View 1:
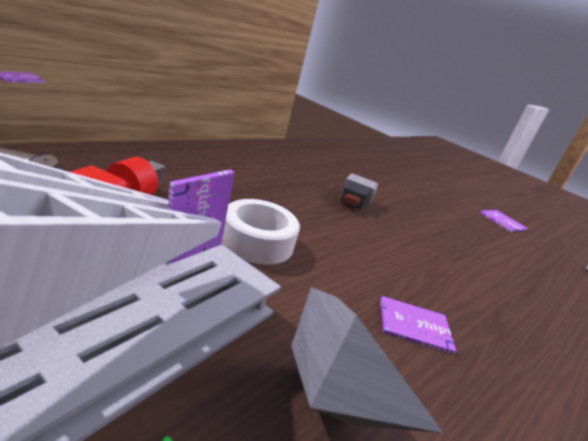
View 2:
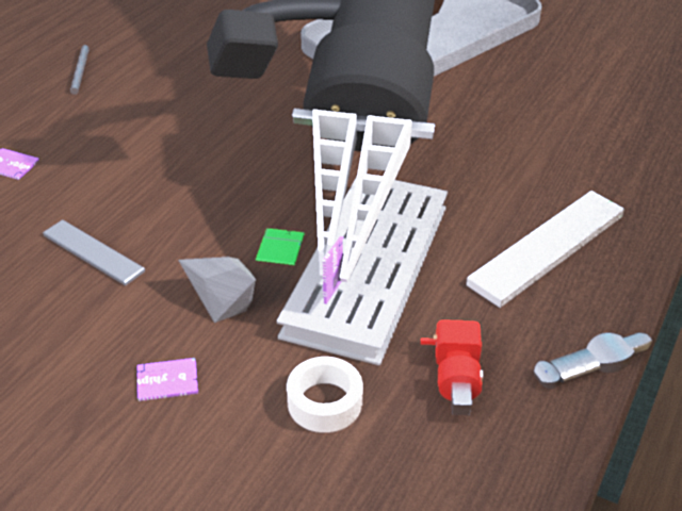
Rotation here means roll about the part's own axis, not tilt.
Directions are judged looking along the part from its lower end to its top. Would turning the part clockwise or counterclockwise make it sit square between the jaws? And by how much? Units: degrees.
clockwise, 13.6 deg
